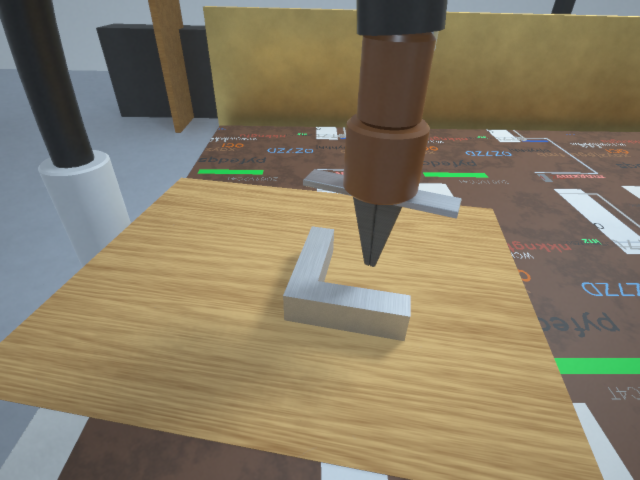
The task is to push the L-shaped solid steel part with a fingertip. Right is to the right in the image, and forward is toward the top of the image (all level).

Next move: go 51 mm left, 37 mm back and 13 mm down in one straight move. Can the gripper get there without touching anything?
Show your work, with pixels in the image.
Path of the gripper's tip: (370, 264) to (312, 303)
Height above the table: 34 mm to 21 mm
After 33 mm, a finger hits the L-shaped solid steel part at (351, 271).
Answer: No.
